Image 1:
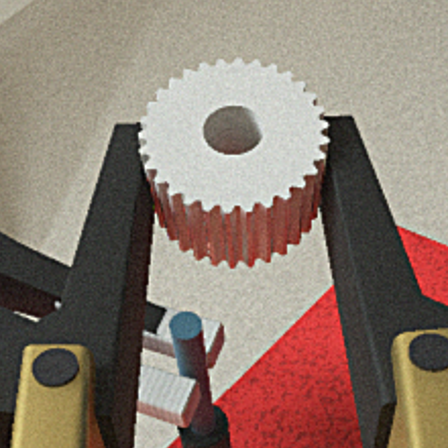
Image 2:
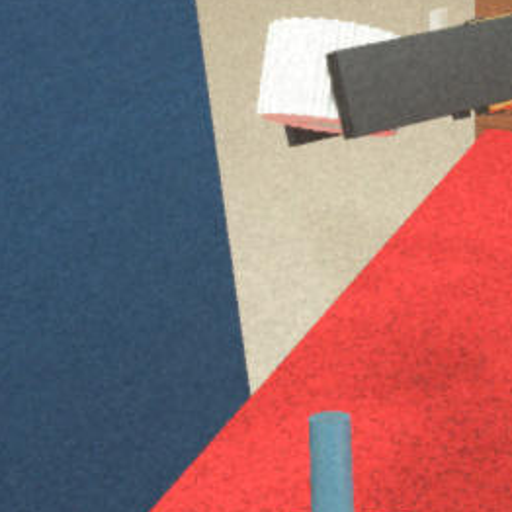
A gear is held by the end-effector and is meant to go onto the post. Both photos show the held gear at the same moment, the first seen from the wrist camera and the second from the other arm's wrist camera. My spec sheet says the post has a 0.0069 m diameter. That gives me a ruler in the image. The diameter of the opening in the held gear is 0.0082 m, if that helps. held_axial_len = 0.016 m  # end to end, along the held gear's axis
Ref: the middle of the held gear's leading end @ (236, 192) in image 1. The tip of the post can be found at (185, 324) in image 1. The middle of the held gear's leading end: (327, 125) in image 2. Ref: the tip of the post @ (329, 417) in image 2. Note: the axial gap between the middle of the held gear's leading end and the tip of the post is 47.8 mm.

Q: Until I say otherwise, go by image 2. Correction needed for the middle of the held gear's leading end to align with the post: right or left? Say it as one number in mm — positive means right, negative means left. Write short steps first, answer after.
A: Leading end at (327, 125), post at (329, 417)
Gap along the axis ≈ 47.8 mm
Pushed straight on, it lands at (336, 395)
Its miss has a component of 7.3 px right
Scale that way ≈ 5.93 px/mm
Offset = 7.3 / 5.93 = 1.2 mm
Answer: -1.2
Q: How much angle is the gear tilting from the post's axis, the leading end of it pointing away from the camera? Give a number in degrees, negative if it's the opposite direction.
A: -3
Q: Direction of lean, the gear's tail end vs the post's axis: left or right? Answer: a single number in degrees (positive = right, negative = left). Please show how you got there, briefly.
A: Leading end at (327, 125)
10 mm back along its center line: (334, 70)
If it were straight, that would be at (325, 69)
The difference has a component of 9.3 px right
At about 5.58 px/mm, that's 9.3 / 5.58 = 1.7 mm
Its tail end leans asin(1.7 / 10) = 10° that way, so its leading end points left
Answer: 10
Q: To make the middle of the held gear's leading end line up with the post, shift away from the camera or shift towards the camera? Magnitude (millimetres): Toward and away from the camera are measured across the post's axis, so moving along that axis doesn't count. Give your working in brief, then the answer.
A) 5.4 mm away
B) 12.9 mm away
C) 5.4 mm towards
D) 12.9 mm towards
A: Image 2: leading end at (327, 125), post at (329, 417)
Image 1: leading end at (236, 192), post at (185, 324)
Let g be the gap along the axis, d the offset away from image 2's camera, and s the offset to the right in image 2
s ≈ 1.2 mm
In image 2 it looks 49.5 mm out along the axis: 0.96 g + 0.29 d = 49.5
In image 1 it looks 10.8 mm across the axis (right is positive): 0.88 d - 0.47 s = 10.8
Solving: g = 47.7 mm, d = 12.9 mm
Answer: D
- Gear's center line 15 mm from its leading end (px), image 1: (233, 134)
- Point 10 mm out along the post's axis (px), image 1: (181, 299)
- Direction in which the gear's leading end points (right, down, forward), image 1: [-0.01, 0.59, 0.81]
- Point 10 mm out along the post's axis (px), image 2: (327, 354)
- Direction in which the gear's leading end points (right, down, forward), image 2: [-0.13, 0.99, -0.09]
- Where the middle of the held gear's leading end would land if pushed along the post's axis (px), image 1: (243, 346)
